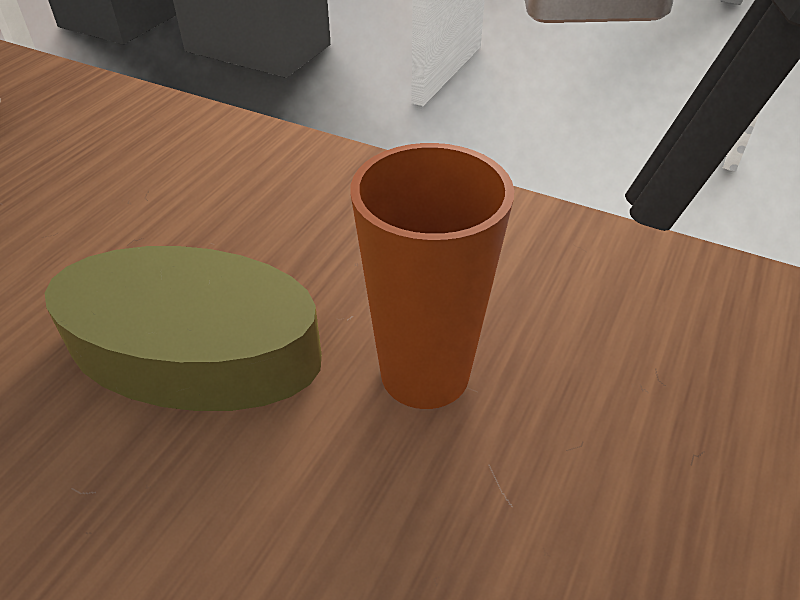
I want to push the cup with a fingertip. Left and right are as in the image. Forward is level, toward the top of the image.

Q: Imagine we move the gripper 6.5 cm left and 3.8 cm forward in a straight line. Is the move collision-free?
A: Yes.
